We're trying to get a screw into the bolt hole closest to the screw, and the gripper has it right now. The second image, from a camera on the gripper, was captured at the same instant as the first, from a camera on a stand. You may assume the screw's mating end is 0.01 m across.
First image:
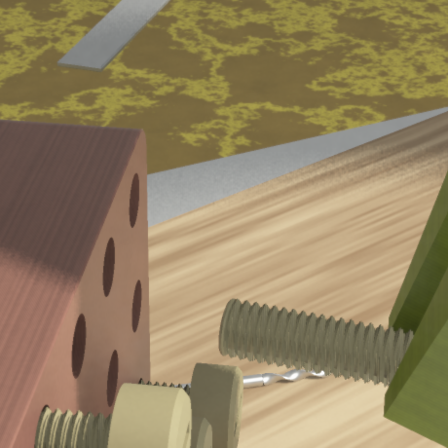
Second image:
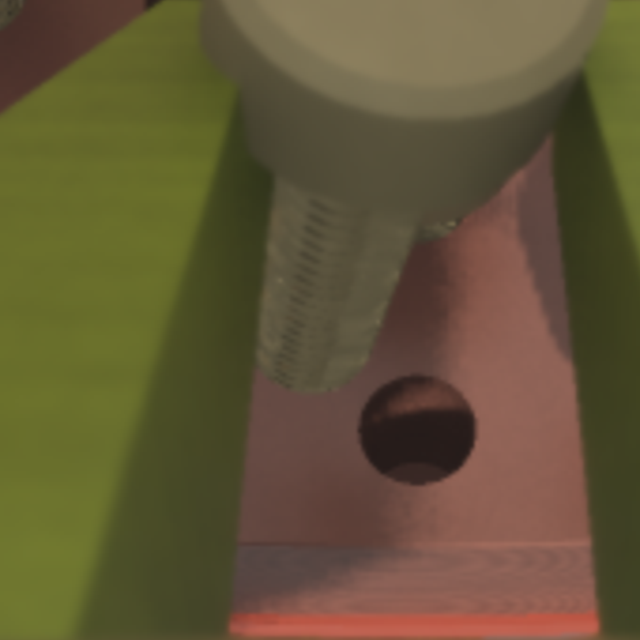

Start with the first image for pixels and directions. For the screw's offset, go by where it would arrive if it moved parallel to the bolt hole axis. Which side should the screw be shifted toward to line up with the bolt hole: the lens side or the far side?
the lens side

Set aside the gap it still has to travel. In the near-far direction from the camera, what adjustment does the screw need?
Move it nearer the camera.

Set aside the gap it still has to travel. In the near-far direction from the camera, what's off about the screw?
It's too far from the camera.

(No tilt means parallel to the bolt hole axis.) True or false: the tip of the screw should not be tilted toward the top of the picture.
True

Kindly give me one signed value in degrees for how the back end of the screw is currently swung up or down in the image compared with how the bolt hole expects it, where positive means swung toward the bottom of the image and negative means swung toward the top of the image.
+5.5°

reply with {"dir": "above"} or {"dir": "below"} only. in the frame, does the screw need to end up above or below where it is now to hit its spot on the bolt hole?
{"dir": "below"}

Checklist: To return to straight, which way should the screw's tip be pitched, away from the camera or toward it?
The tip should be pitched 8.0° toward the camera.
